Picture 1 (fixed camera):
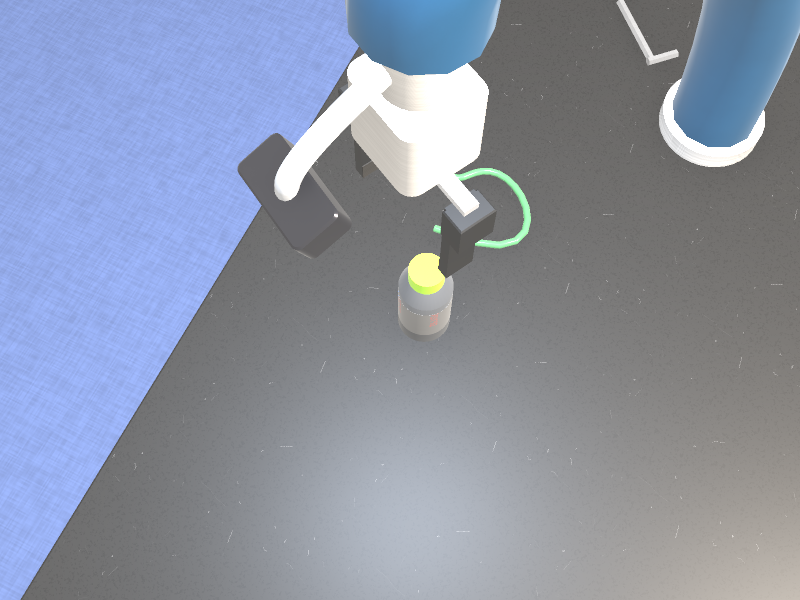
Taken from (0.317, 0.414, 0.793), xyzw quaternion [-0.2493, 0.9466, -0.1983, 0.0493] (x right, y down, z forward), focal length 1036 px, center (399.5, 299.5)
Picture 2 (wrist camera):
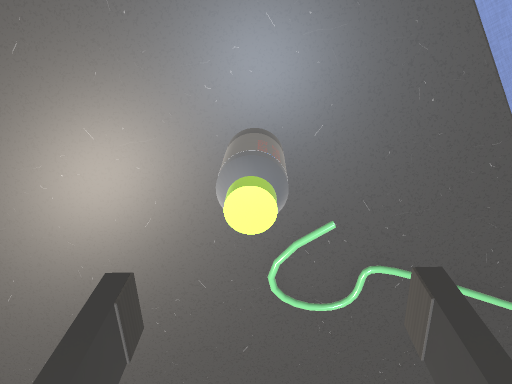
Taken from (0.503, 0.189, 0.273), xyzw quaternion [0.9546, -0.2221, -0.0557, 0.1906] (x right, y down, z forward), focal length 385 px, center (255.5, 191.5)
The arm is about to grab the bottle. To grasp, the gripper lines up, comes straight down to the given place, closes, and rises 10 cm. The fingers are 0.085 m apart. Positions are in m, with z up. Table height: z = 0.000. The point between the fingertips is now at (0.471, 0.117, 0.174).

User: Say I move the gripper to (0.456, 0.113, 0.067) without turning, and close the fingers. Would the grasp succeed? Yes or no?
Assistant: Yes

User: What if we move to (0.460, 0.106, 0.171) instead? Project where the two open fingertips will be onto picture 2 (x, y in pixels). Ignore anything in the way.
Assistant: (132, 332) and (384, 329)

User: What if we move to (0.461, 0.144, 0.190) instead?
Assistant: (34, 278) and (361, 272)

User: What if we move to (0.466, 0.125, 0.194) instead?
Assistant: (86, 335) and (409, 331)

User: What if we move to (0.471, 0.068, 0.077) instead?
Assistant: (233, 256) and (377, 253)
